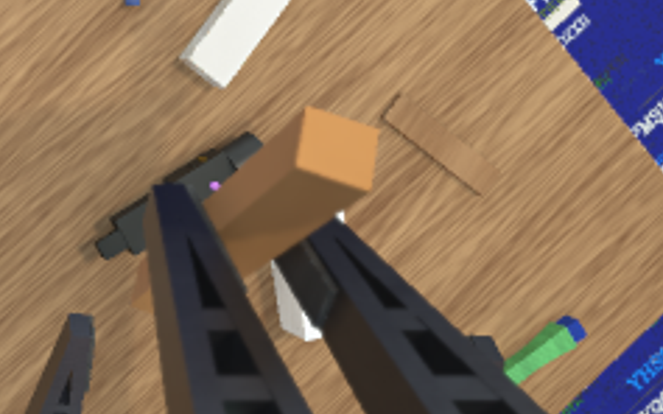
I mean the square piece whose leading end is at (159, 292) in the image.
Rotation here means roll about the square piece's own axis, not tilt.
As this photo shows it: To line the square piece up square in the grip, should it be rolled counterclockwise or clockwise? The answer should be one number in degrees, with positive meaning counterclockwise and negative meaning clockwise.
21.6
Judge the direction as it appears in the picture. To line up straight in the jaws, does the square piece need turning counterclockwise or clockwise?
counterclockwise
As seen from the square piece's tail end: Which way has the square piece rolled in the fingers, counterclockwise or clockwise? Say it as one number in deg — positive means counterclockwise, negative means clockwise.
-21.6
